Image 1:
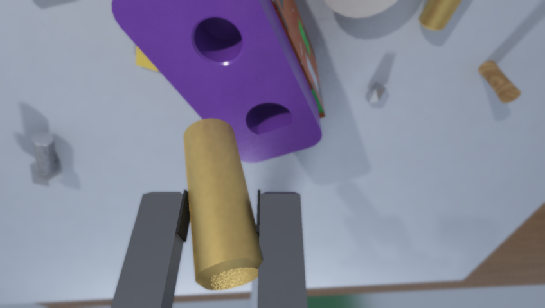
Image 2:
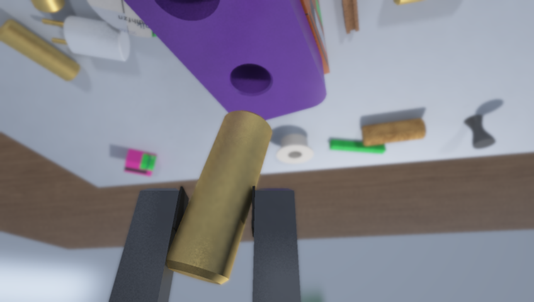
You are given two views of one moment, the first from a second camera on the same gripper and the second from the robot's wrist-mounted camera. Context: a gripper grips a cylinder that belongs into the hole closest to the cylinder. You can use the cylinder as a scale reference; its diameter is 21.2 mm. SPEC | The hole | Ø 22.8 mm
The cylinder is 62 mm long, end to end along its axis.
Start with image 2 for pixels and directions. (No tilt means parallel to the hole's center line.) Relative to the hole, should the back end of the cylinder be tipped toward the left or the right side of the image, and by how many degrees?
Toward the right side, 14 degrees
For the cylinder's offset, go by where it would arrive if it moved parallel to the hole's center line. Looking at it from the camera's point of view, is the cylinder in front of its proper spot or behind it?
front
